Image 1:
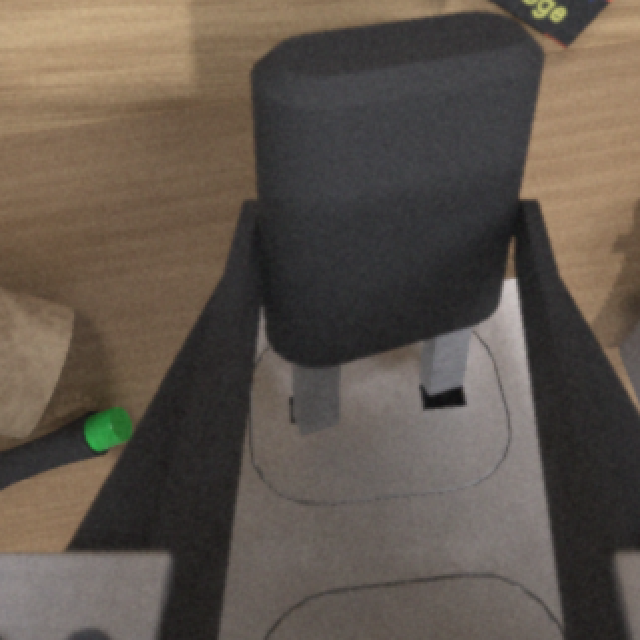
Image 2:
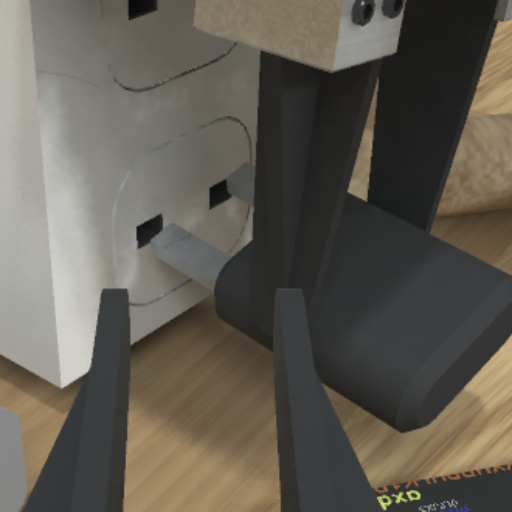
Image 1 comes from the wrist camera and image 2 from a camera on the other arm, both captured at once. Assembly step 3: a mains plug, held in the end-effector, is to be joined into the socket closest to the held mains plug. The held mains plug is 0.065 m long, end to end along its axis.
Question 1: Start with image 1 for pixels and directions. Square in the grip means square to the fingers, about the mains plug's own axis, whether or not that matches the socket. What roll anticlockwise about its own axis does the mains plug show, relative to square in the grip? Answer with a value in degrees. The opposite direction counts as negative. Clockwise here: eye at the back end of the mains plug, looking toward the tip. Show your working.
Across its tip, its midline runs from (297, 428) to (457, 377)
Square in the fingers, that would run from (293, 399) to (466, 404)
So it's rolled about 23° anticlockwise
So: 23
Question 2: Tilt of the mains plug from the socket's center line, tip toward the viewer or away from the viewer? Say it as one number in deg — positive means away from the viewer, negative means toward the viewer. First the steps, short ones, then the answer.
If it were straight, the mains plug would be seen about 33° from end-on
It's seen about 39° from end-on
Its back end leans 39 - 33 = 6° away from the viewer, so its tip points toward the viewer
So: -6
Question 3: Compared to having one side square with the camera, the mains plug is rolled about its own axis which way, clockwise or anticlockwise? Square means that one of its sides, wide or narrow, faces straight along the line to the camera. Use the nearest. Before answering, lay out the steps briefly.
Across its tip, its midline runs from (297, 428) to (457, 377)
Square to the camera, that would run from (293, 395) to (466, 408)
So it's rolled about 26° anticlockwise
So: anticlockwise
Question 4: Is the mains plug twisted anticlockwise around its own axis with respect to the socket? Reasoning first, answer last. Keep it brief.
Across its tip, its midline runs from (297, 428) to (457, 377)
Matched to the socket, that would run from (292, 408) to (464, 396)
So it's rolled about 16° anticlockwise
So: yes
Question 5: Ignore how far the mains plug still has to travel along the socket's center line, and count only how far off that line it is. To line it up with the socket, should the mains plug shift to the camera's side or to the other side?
the other side
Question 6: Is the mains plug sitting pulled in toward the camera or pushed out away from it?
Pulled in toward the camera, 2.4 mm.
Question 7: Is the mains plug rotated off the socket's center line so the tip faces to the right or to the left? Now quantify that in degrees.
left, 2°
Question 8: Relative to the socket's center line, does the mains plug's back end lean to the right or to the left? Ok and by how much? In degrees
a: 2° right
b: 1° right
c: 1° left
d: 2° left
a
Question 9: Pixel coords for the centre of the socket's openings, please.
(377, 401)
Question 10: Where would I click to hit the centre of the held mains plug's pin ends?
(380, 401)
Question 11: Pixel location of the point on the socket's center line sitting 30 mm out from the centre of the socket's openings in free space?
(378, 284)
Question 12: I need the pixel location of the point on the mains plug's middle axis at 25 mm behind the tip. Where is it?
(387, 290)
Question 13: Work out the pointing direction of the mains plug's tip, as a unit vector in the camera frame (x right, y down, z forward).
[-0.05, 0.81, 0.59]
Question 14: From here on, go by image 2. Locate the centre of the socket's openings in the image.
(186, 211)
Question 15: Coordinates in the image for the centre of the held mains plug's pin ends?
(198, 206)
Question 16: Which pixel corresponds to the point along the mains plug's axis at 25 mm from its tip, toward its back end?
(293, 259)
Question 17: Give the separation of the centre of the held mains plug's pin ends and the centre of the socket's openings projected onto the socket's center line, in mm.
3.5 mm
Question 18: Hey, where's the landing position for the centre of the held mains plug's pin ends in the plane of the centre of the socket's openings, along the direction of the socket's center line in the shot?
(186, 201)
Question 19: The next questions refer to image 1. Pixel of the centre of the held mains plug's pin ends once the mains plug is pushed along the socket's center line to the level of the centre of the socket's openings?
(379, 413)
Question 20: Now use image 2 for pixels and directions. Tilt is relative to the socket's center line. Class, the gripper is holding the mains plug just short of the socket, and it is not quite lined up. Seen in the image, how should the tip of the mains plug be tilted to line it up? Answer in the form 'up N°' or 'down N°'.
down 7°
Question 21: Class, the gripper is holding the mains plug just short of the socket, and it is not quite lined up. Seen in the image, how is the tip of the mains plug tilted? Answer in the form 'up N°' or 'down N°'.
up 7°
